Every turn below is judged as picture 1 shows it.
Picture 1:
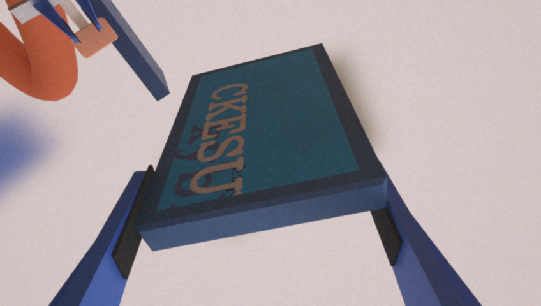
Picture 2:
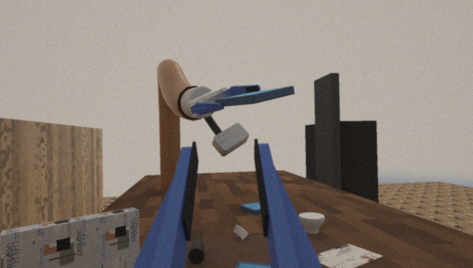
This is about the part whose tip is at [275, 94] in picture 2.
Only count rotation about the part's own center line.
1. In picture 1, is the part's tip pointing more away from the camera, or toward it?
Away
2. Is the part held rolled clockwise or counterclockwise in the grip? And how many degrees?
Counterclockwise, 11.8 degrees
